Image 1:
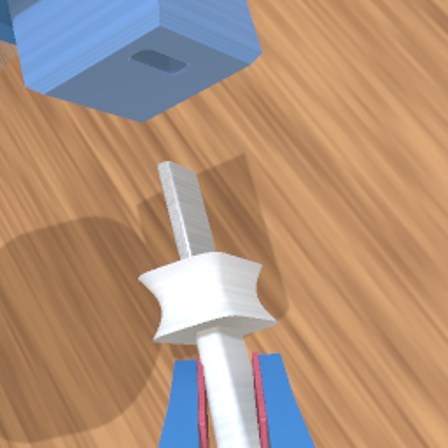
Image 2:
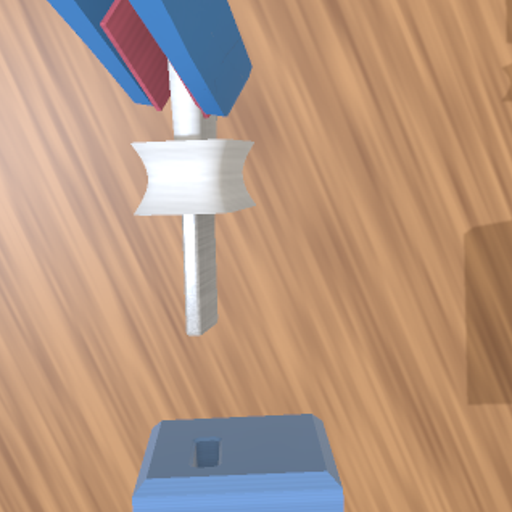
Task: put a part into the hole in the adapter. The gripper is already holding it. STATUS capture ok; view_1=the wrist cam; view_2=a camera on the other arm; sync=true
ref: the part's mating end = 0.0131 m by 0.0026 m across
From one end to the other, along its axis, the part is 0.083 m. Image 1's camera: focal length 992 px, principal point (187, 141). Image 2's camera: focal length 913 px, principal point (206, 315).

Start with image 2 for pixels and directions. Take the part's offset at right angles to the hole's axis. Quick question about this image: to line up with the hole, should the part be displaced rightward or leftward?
It should be displaced leftward.
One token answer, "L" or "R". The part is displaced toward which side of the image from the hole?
R
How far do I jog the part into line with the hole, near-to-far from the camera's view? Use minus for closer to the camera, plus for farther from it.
+2.6 mm
